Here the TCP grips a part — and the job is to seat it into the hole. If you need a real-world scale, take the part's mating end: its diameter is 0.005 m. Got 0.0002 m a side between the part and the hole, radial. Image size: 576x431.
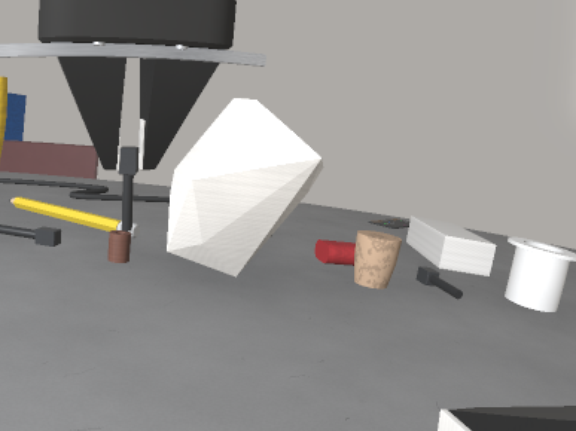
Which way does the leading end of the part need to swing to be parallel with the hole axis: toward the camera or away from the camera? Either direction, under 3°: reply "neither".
Toward
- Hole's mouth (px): (120, 232)
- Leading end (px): (126, 229)
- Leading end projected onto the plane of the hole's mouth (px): (126, 233)
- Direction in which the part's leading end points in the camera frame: [-0.08, 0.91, 0.40]
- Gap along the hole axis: 1.7 mm
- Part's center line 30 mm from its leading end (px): (128, 167)
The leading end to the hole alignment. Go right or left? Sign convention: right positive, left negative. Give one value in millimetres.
-2.9
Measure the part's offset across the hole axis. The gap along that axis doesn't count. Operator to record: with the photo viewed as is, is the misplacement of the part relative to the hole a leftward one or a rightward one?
Rightward
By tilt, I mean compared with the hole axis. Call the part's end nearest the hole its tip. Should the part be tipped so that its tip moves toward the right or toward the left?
Its tip should move toward the left.
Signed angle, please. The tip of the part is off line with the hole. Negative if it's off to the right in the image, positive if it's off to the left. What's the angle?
-3°
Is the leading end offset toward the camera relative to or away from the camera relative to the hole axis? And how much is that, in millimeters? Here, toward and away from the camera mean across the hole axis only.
Can't tell exactly from this view: somewhere between 11.0 mm toward and 4.0 mm away. A closer look or another angle would help.
